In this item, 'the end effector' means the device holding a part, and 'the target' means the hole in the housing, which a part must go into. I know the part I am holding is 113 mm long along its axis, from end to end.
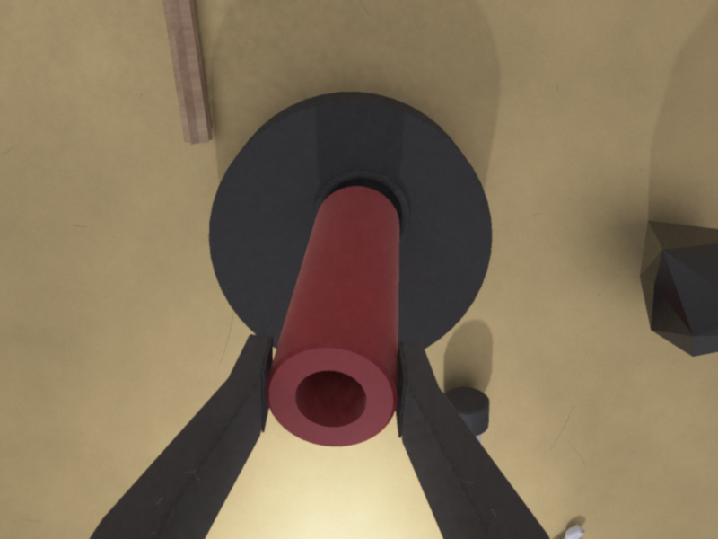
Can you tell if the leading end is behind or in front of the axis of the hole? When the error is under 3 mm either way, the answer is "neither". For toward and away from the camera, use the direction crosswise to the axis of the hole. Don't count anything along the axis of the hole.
neither
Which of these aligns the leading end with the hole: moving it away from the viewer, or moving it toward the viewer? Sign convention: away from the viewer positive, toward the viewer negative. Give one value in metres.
0.0004
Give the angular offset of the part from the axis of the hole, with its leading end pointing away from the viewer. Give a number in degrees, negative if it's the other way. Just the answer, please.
-5
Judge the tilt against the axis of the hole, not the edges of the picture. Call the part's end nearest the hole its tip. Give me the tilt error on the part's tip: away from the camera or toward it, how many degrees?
Toward the camera, 5°
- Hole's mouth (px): [361, 218]
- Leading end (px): [357, 225]
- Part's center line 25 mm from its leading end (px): [353, 252]
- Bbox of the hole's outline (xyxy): [321, 178, 402, 256]
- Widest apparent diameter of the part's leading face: 83 px
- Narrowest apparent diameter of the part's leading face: 76 px
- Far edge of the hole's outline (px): [363, 257]
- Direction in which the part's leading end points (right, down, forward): [0.06, -0.46, 0.88]
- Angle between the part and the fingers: 7°
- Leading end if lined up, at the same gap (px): [362, 226]
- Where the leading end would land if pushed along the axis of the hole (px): [357, 218]
